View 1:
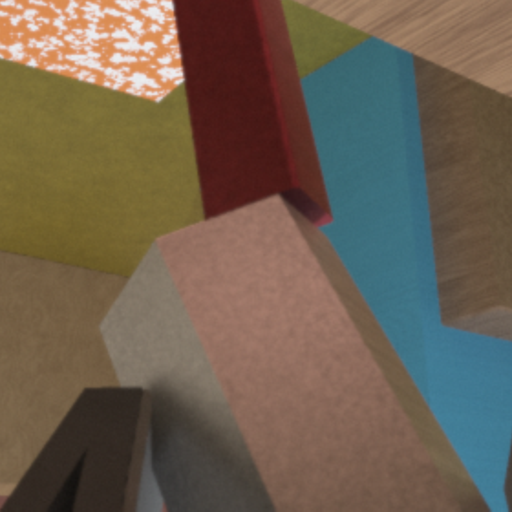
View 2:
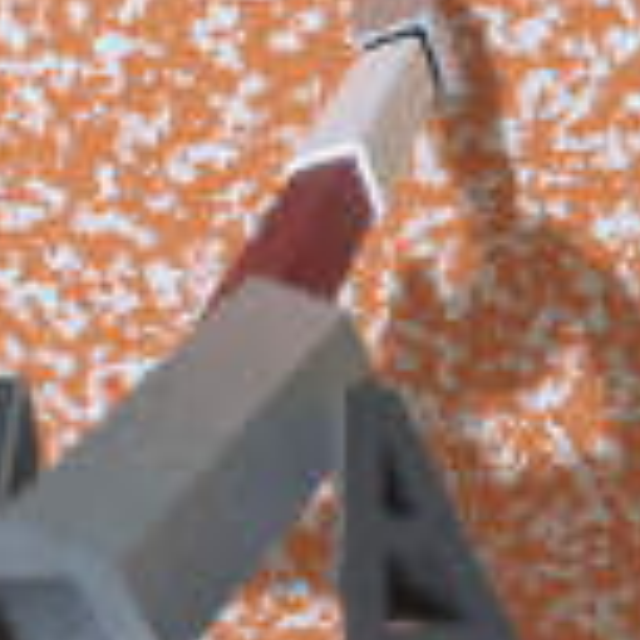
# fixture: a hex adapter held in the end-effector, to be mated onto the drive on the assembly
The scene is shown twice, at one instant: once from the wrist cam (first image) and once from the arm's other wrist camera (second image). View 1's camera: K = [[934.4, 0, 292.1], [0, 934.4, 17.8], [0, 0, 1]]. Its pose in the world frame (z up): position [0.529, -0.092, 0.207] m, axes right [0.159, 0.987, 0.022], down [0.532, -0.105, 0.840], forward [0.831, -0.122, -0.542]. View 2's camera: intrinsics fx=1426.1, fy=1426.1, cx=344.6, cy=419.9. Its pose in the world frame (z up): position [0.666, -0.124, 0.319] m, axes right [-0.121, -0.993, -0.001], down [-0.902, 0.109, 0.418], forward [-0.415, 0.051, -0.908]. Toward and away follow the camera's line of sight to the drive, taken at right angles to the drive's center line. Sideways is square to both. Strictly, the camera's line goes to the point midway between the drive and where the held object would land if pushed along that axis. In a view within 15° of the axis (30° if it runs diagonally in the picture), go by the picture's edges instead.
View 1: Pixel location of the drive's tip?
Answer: (270, 221)

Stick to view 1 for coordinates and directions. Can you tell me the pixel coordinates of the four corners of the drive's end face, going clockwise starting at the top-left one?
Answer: (202, 221), (298, 185), (335, 221), (246, 253)

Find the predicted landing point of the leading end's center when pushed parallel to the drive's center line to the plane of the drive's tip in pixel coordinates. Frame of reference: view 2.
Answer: (301, 348)

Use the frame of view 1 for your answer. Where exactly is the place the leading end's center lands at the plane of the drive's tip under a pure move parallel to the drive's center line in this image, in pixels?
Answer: (210, 234)

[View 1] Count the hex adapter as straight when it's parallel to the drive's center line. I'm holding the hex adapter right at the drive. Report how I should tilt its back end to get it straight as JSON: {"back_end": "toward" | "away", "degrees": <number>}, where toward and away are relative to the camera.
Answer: {"back_end": "away", "degrees": 7}

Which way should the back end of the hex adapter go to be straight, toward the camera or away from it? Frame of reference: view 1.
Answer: Away from the camera, by 7°.

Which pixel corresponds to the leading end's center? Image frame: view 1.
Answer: (216, 276)

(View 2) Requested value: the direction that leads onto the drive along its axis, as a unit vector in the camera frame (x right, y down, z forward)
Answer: [0.17, -0.47, 0.87]

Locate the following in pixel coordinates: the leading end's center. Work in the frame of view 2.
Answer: (293, 365)

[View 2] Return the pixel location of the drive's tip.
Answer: (250, 347)

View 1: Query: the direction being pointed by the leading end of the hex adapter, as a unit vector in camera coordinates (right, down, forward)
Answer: [-0.44, -0.63, 0.64]

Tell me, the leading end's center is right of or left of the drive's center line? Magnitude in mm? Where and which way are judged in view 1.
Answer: Left, 5.7 mm

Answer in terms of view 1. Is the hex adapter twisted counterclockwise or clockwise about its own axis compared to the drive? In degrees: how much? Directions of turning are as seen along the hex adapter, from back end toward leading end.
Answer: Counterclockwise, 1 degree

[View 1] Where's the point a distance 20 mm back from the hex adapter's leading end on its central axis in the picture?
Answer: (319, 488)

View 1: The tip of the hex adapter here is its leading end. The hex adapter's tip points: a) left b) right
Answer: a

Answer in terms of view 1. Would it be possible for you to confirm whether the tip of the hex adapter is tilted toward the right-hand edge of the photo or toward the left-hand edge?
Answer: It is tilted toward the left-hand edge.

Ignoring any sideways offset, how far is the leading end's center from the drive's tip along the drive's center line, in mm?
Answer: 4.1 mm

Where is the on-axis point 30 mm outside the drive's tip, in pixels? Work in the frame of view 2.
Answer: (173, 489)

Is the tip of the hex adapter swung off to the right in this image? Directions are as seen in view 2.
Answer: Yes.

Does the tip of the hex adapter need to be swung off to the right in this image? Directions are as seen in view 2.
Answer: No.
